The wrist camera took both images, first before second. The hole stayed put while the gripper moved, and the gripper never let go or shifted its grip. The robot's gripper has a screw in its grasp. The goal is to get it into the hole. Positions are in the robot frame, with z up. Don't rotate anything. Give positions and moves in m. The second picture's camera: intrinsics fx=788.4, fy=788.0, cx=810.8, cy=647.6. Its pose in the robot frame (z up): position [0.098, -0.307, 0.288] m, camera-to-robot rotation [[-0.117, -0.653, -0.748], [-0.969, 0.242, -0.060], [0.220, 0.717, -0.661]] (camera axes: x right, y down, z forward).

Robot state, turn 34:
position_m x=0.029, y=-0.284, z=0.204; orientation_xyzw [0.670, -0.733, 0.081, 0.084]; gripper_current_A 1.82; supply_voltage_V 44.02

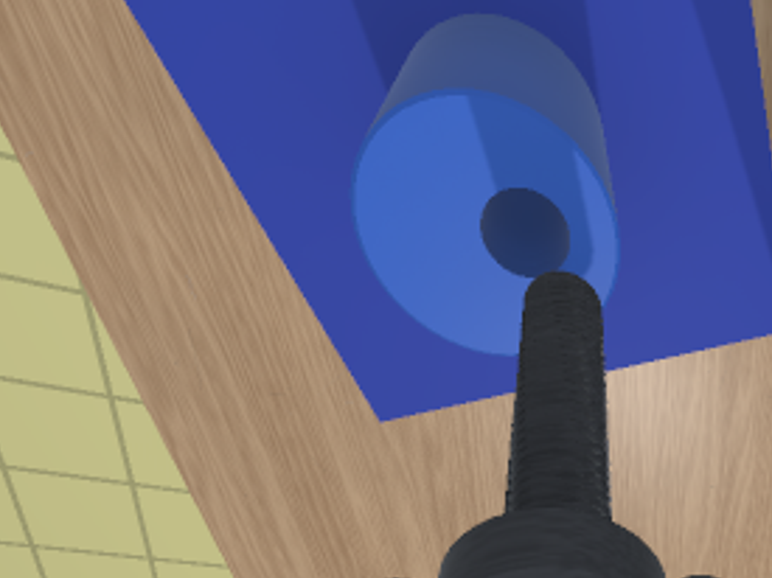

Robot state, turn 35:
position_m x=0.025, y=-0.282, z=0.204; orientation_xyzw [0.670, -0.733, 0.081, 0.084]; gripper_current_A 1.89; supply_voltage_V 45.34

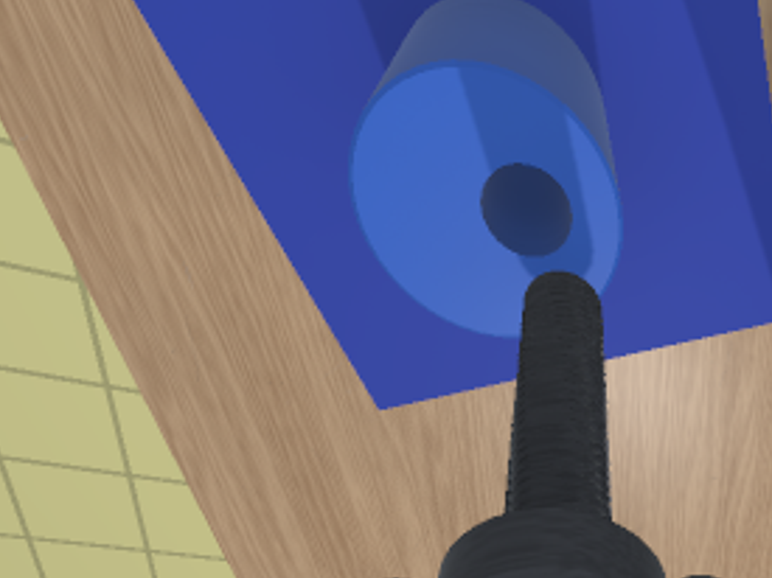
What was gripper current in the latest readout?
1.89 A
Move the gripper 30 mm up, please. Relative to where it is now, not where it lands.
x=0.000, y=0.000, z=0.030
